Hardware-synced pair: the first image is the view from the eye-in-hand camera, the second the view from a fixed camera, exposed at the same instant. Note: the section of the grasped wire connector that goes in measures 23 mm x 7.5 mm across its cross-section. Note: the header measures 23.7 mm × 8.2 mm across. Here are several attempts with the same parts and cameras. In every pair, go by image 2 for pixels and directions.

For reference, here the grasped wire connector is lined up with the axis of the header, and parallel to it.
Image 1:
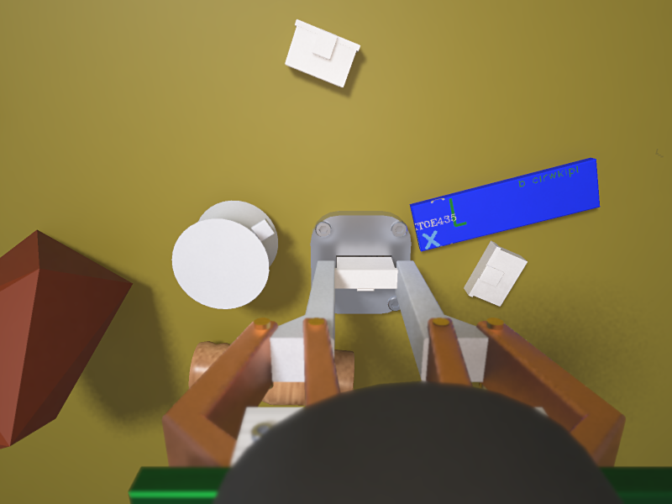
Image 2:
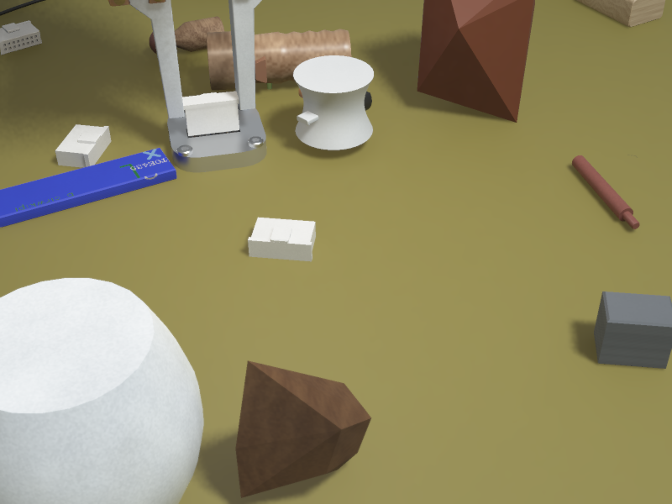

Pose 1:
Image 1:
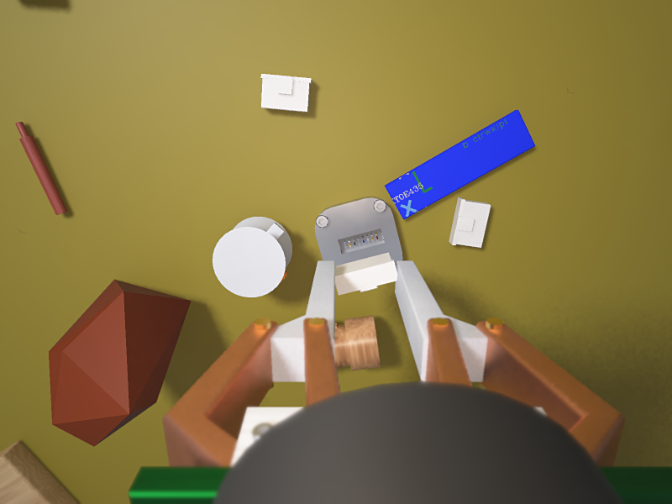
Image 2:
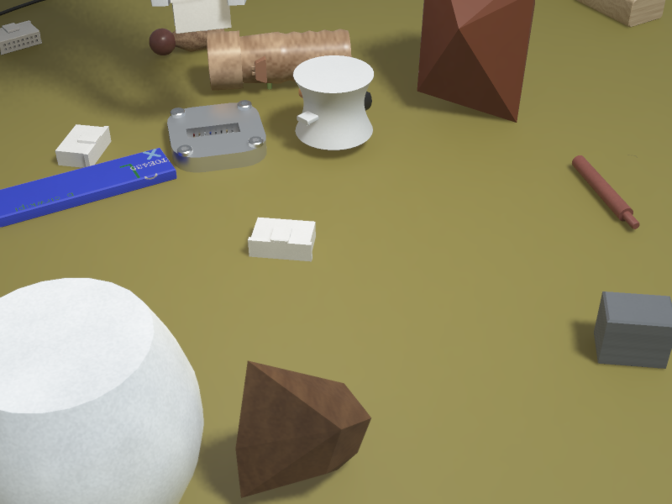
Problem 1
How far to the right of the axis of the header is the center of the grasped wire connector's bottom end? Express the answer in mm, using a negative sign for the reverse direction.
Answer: 0.0
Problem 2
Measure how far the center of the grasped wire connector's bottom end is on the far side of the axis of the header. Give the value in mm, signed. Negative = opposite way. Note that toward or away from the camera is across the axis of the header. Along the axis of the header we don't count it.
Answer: -0.3
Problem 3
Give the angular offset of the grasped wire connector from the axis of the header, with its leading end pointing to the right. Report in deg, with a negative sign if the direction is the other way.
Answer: 0
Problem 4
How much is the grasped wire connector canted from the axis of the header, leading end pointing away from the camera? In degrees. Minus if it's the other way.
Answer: 0
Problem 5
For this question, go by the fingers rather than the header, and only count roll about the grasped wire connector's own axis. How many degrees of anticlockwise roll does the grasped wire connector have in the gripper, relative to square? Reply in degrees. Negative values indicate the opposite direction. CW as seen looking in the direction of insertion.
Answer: 15

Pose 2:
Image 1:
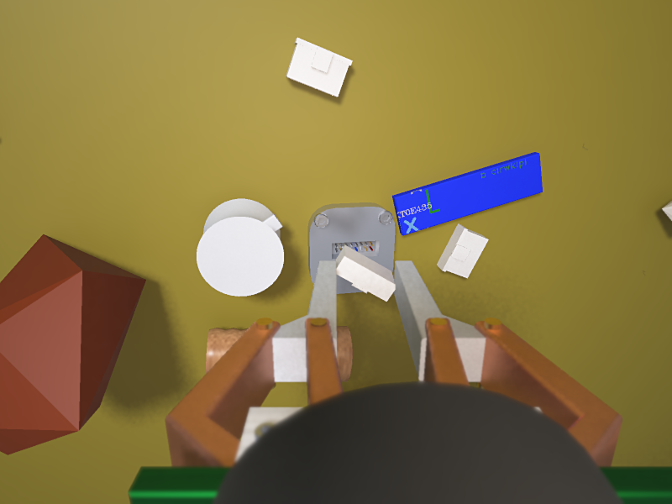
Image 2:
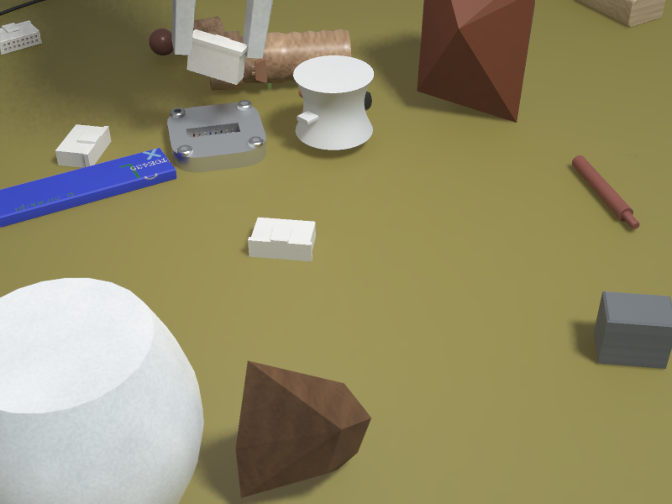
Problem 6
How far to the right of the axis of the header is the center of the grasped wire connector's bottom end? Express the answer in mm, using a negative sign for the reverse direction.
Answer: 3.2
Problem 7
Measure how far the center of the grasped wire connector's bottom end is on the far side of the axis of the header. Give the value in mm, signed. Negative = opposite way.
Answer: -4.4
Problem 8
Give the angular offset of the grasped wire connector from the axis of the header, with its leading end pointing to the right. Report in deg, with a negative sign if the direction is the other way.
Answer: -10
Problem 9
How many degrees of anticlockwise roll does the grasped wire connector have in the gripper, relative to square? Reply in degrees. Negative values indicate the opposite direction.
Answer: -31
